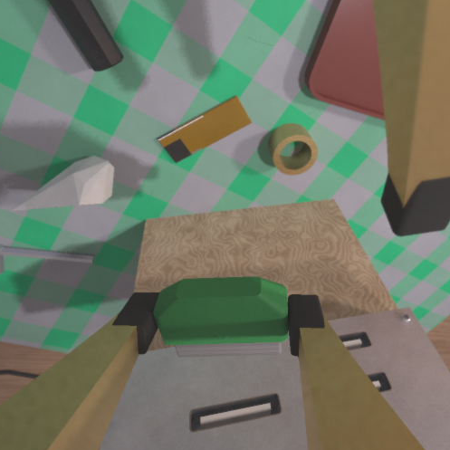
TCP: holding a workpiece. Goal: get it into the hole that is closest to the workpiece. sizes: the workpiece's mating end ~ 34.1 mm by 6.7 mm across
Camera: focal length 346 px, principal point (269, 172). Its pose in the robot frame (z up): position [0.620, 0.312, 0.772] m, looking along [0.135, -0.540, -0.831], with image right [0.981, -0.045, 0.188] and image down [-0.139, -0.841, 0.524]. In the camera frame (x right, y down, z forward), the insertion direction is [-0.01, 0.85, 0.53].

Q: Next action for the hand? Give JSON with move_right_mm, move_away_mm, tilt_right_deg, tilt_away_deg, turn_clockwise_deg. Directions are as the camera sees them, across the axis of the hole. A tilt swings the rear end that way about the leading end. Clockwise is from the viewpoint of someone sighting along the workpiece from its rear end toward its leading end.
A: {"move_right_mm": 0.1, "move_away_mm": -2.6, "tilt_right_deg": 3, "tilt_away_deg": 0, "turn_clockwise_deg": -11}
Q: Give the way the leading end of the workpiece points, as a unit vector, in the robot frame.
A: [0.00, -1.00, 0.00]
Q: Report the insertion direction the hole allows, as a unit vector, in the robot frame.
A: [-0.06, -1.00, 0.00]
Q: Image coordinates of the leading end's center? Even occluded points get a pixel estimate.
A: (230, 346)
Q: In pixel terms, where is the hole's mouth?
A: (235, 411)
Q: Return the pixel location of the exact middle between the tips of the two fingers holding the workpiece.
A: (226, 305)
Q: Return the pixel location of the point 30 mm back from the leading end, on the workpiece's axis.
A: (218, 287)
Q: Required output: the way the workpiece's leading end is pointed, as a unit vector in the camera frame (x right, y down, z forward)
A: [0.05, 0.84, 0.54]
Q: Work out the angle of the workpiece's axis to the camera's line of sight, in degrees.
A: 32°
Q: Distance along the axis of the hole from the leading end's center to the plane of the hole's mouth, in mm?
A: 39.3 mm
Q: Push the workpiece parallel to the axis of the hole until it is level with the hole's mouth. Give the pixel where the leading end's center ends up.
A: (235, 404)
